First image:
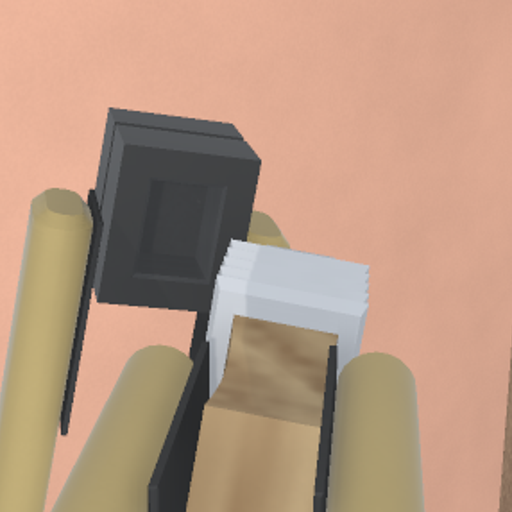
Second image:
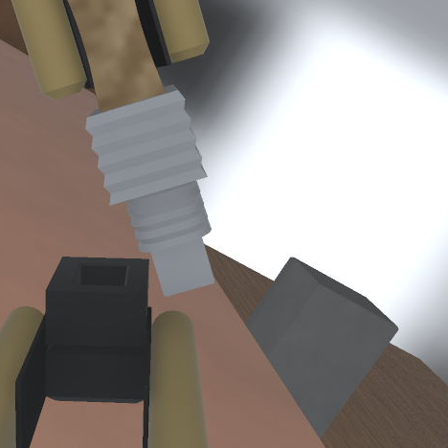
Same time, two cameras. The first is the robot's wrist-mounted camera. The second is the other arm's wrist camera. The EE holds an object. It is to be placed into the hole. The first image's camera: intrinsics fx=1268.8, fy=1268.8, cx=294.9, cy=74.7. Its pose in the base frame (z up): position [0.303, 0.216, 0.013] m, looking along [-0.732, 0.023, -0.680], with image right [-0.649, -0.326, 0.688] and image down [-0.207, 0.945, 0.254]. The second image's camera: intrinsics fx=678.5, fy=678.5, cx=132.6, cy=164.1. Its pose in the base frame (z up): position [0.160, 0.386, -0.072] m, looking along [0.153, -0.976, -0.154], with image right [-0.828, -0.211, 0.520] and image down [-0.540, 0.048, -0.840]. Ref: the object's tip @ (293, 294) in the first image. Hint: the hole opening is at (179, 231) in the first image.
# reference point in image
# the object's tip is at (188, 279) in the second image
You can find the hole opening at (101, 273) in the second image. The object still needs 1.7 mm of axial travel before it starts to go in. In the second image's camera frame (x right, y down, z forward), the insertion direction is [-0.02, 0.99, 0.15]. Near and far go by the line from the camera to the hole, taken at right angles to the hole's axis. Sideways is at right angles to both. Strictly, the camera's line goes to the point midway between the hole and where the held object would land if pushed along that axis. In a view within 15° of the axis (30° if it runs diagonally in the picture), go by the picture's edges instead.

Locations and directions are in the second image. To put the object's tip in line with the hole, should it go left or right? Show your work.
Tip at (188, 279), hole at (101, 273)
Gap along the axis ≈ 1.7 mm
Pushed straight in, it lands at (187, 287)
Its miss has a component of 86.6 px right
Scale that way ≈ 4.81 px/mm
Offset = 86.6 / 4.81 = 18.0 mm
So: left
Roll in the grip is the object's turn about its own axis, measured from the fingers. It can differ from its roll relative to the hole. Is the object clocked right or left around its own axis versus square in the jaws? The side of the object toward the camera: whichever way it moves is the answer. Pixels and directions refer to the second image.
left
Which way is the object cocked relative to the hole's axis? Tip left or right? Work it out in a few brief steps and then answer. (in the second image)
Tip at (188, 279)
50 mm back along its center line: (115, 37)
If it were straight, that would be at (195, 26)
The difference has a component of 80.0 px left
At about 5.24 px/mm, that's 80.0 / 5.24 = 15.3 mm
Its back end leans asin(15.3 / 50) = 18° that way, so its tip points right
So: right
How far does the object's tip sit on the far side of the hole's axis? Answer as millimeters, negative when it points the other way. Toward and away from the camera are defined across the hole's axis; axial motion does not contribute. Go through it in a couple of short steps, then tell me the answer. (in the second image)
The second image: tip at (188, 279), hole at (101, 273)
The first image: tip at (293, 294), hole at (179, 231)
Let g be the gap along the axis, d the offset away from the second image's camera, and s the offset to the right in the second image
s ≈ 18.0 mm
In the second image it looks -1.0 mm out along the axis: 0.95 g + 0.31 d - 0.02 s = -1.0
In the first image it looks 15.5 mm out along the axis: 0.36 g - 0.79 d + 0.5 s = 15.5
Solving: g = 1.8 mm, d = -7.4 mm
So: -7.4
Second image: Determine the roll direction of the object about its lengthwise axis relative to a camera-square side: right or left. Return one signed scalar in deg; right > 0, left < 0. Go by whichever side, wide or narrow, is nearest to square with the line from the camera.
-2
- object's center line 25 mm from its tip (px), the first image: (280, 359)
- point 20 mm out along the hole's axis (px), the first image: (203, 281)
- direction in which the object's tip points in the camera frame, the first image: [0.07, -0.17, 0.98]
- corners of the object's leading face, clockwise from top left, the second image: (164, 275), (208, 262), (214, 283), (165, 296)
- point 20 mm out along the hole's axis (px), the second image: (102, 181)
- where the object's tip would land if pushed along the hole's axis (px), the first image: (290, 289)
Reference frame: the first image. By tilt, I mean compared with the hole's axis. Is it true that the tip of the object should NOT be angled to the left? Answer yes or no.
no
